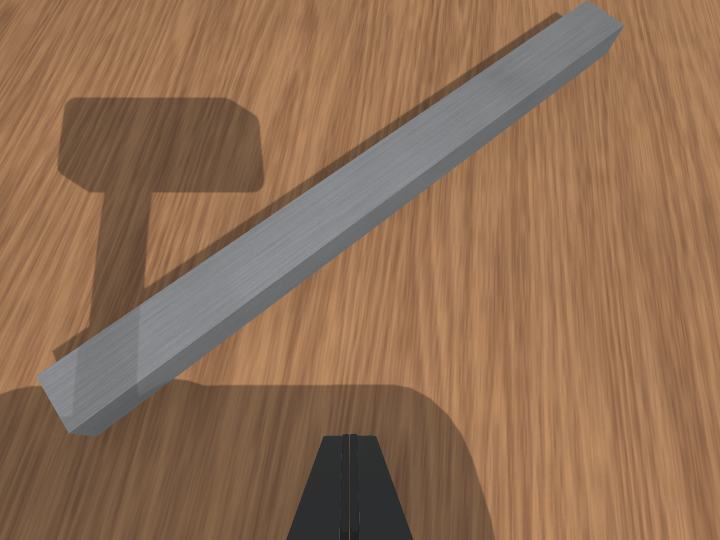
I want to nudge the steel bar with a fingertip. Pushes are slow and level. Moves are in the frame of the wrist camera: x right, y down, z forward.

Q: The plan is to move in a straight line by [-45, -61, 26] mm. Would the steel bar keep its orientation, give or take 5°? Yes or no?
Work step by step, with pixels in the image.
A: The push goes from [349, 444] to [215, 228].
In the image, it goes mostly up.
The center of mass is at [388, 176]. Projected to the push's height, it's at [387, 180].
The push's line passes left of the center of mass.
Pushing up, left of the center of mass, turns it clockwise.
Answer: No

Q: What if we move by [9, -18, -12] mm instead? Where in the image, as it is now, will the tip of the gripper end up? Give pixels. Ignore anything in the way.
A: [384, 390]
